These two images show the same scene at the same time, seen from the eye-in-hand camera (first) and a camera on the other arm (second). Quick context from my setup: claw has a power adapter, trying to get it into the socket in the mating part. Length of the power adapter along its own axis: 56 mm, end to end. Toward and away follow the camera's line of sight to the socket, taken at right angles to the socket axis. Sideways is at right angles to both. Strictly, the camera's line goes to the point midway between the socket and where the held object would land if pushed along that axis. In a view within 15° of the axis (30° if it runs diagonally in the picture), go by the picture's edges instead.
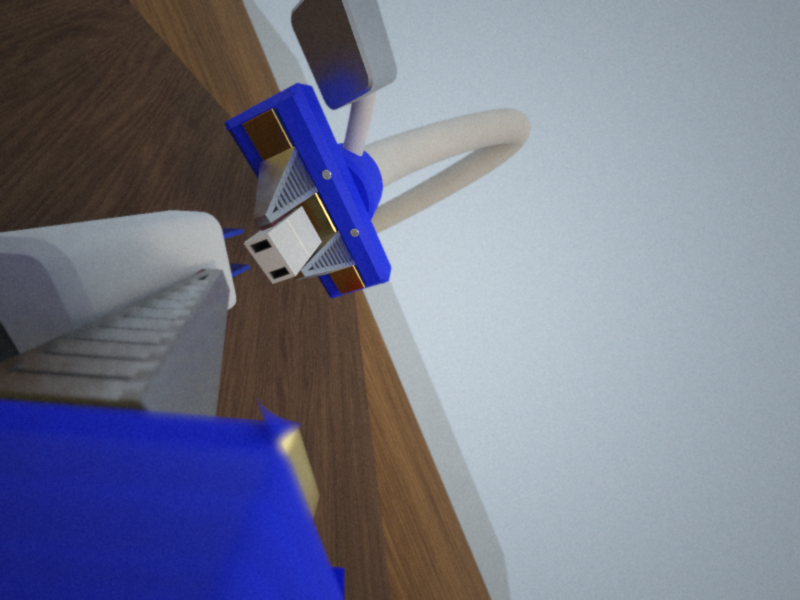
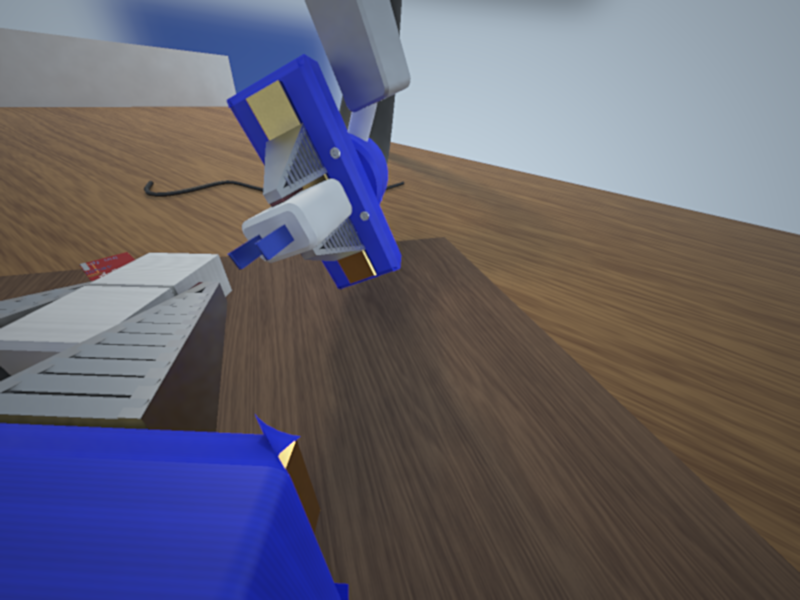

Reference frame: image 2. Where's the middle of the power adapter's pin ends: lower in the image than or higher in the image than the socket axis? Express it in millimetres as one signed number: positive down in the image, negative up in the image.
+5.9
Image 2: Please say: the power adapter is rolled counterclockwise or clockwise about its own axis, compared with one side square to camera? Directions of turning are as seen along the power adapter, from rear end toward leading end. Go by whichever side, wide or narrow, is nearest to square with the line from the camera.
Counterclockwise
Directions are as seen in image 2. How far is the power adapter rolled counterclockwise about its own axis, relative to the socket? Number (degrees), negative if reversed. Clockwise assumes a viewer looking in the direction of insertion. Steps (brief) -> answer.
Across its leading end, its midline runs from [241, 248] to [253, 265]
Matched to the socket, that would run from [244, 248] to [250, 265]
So it's rolled about 22° clockwise
Final answer: -22
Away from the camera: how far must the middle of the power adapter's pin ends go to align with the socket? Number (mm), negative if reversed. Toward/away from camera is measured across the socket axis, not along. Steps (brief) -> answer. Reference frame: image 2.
Image 2: leading end at [247, 257], socket at [192, 272]
Image 1: leading end at [238, 248], socket at [270, 260]
Let g be the gap along the axis, d the offset away from image 2's camera, and s the offset downward in image 2
s ≈ 5.9 mm
In image 2 it looks 14.4 mm out along the axis: 0.72 g - 0.69 d + 0.03 s = 14.4
In image 1 it looks 4.2 mm out along the axis: 0.62 g + 0.63 d + 0.48 s = 4.2
Solving: g = 11.2 mm, d = -8.9 mm
Final answer: +8.9
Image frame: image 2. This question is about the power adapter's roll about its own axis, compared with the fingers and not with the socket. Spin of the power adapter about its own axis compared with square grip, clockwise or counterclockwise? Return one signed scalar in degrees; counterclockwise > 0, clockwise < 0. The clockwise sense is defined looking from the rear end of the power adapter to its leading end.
0
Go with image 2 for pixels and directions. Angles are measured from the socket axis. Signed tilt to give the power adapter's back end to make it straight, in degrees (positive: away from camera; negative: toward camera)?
+10°
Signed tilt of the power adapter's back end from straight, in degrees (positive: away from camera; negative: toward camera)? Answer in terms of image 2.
-10°
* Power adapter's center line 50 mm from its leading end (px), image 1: [79, 308]
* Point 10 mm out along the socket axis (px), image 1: [258, 271]
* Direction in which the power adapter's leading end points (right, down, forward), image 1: [0.08, -0.40, 0.91]
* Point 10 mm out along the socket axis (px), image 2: [212, 258]
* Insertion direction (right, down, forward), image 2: [-0.04, 0.54, -0.84]
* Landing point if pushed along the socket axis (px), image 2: [228, 273]
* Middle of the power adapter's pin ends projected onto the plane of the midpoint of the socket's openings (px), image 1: [253, 236]
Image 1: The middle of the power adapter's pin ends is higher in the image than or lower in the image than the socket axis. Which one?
Higher
